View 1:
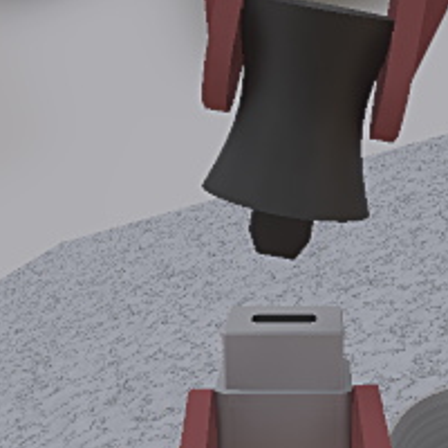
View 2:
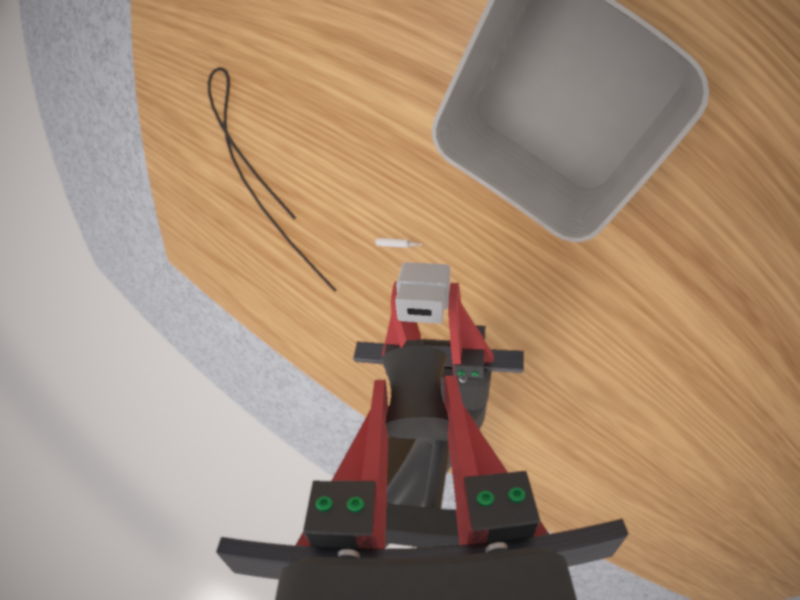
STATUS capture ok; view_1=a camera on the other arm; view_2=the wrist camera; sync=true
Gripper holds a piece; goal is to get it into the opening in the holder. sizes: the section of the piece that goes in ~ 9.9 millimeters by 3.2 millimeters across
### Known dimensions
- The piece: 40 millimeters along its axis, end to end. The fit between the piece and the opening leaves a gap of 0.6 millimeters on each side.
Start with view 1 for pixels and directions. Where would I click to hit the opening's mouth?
[283, 318]
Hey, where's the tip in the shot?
[275, 254]
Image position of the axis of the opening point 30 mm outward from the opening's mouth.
[281, 141]
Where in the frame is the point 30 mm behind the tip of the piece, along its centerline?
[309, 69]
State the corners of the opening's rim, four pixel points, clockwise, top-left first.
[252, 314], [316, 314], [316, 322], [250, 322]
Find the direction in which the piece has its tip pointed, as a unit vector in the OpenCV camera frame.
[-0.16, 0.94, 0.28]
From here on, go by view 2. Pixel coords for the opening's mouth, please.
[419, 312]
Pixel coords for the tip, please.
[413, 341]
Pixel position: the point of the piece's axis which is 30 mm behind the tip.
[416, 404]
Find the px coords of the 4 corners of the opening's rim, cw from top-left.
[406, 307], [432, 309], [432, 316], [407, 314]
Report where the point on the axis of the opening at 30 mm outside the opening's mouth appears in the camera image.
[408, 367]
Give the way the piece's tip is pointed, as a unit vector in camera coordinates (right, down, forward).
[-0.02, -0.73, 0.68]
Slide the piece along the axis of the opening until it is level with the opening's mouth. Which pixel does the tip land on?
[417, 320]
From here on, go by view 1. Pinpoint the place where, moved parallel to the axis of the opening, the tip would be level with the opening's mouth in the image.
[277, 328]
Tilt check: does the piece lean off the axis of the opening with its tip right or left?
Left
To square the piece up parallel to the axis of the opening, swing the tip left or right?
Right
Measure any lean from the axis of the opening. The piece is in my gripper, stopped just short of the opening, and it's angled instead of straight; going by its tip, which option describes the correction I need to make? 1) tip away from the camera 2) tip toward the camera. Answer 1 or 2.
2
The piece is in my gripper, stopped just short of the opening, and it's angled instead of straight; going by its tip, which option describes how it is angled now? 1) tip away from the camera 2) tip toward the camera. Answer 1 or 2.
1
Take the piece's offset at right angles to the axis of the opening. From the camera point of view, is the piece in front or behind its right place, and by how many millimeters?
In front, 5 mm
